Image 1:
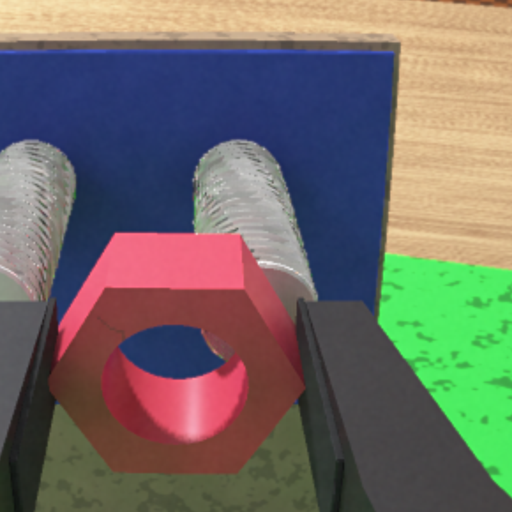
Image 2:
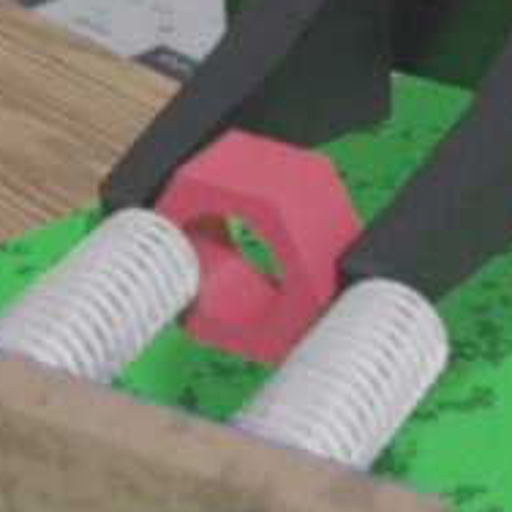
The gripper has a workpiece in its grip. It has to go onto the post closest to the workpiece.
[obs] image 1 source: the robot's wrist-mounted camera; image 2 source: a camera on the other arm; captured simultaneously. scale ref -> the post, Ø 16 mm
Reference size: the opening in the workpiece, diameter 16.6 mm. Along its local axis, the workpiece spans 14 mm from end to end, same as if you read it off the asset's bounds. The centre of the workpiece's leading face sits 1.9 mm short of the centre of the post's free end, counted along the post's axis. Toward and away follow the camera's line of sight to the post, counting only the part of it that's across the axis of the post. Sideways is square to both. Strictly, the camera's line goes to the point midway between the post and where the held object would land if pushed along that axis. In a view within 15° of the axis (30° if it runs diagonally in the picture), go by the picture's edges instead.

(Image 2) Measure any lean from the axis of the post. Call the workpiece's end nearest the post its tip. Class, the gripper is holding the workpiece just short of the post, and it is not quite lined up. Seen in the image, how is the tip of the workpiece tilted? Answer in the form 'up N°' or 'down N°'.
up 2.7°
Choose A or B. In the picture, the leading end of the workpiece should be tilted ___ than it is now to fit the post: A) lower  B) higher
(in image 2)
A
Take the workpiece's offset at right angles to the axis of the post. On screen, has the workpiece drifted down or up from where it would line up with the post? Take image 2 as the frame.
Down
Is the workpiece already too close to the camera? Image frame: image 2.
Yes
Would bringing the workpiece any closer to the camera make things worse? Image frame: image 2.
Yes
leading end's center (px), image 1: (177, 324)
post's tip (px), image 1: (260, 319)
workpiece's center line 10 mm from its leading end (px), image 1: (175, 369)
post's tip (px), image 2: (151, 259)
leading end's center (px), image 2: (226, 271)
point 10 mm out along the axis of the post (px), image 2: (190, 224)
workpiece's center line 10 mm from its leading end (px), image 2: (265, 238)
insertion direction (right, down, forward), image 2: [-0.44, 0.49, -0.75]
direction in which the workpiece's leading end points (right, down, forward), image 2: [-0.46, 0.45, -0.77]
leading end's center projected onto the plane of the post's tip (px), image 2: (219, 278)
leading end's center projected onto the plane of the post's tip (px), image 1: (177, 317)
